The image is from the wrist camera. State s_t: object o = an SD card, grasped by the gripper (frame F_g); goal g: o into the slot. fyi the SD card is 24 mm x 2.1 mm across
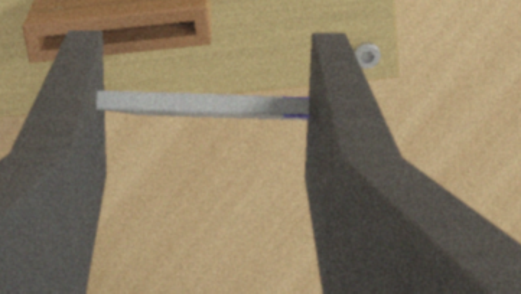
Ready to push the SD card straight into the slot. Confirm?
No. Swing the SD card's rear end 7° to the right and 31° further from the camera, pivoting on its leading end. Roll it 7° anticlockwise, as seen from its rear end. Shift the SD card 16.4 mm to the left and 3.8 mm nearer to the camera. Then push it straight in.
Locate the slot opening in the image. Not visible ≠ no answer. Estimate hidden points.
(116, 35)
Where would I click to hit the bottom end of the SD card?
(221, 110)
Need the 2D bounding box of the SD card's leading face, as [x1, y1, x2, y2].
[138, 100, 306, 120]
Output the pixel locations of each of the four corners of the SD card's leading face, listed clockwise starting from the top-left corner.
(138, 100), (306, 105), (306, 120), (138, 115)
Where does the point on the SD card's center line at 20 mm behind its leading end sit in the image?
(210, 106)
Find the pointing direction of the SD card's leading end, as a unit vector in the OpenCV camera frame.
[0.08, 0.19, 0.98]
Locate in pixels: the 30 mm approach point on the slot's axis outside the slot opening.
(95, 141)
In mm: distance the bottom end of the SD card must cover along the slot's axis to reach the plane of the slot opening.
13.4 mm
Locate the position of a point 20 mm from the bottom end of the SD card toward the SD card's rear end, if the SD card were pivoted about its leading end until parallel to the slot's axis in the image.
(223, 192)
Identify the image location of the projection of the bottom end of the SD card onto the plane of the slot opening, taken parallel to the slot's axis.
(220, 66)
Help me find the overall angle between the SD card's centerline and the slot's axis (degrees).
32
